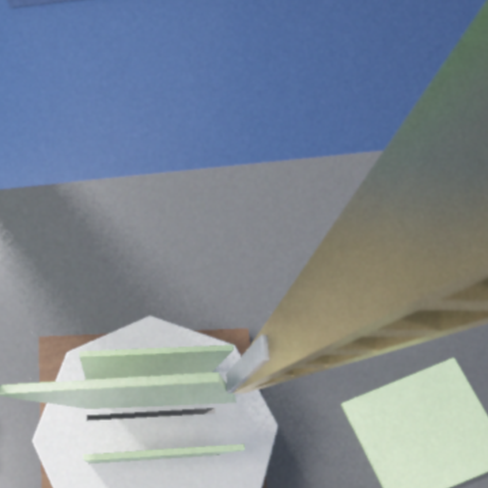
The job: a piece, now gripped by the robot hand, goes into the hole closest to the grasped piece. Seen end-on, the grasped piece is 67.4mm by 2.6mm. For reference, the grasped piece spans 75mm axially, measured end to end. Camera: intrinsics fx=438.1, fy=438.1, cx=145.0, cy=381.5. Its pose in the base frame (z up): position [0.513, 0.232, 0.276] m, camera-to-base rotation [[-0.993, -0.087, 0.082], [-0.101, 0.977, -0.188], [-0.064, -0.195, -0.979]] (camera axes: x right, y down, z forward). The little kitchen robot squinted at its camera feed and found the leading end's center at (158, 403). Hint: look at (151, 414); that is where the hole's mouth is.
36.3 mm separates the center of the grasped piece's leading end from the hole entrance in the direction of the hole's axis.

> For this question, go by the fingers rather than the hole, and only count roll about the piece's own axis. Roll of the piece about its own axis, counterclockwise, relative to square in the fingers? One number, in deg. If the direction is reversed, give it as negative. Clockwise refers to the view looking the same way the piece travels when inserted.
1
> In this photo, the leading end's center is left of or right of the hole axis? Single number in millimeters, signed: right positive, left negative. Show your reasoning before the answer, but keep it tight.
Leading end at (158, 403), hole at (151, 414)
Gap along the axis ≈ 36.3 mm
Pushed straight in, it lands at (151, 414)
Its miss has a component of 0.4 px left
Scale that way ≈ 1.9 px/mm
Offset = 0.4 / 1.9 = 0.2 mm
Answer: -0.2
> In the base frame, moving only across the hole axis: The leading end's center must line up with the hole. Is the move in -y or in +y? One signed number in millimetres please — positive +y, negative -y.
0.0
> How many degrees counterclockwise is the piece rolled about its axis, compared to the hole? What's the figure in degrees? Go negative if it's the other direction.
-3
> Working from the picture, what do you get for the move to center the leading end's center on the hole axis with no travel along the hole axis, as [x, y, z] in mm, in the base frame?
[-0.2, 0.0, 0.0]
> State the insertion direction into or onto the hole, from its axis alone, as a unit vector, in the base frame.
[0.14, 0.02, -0.99]
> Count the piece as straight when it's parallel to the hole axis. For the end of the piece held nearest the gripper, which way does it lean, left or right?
left
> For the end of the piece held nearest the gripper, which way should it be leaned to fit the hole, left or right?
right
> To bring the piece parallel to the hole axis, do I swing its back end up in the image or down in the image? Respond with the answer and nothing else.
Up
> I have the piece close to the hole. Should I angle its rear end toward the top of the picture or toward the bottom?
Top
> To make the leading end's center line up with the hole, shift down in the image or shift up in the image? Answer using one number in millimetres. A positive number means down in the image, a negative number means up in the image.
0.0
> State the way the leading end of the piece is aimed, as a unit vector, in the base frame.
[-0.19, -0.09, -0.98]
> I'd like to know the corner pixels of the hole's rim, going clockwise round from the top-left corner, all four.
(86, 414), (215, 407), (215, 413), (86, 421)
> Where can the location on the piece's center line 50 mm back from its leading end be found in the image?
(124, 392)
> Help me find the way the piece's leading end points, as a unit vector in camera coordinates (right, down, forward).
[0.26, 0.12, 0.96]
